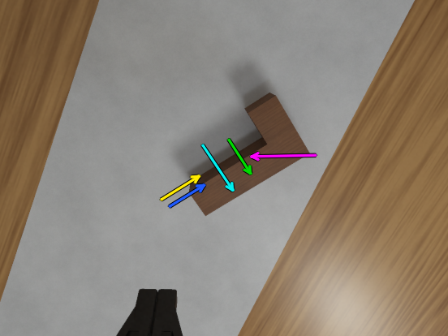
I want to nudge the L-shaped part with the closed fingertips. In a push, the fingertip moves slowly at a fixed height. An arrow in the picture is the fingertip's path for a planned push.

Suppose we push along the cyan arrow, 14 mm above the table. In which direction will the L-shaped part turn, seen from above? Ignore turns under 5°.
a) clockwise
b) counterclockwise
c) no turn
b
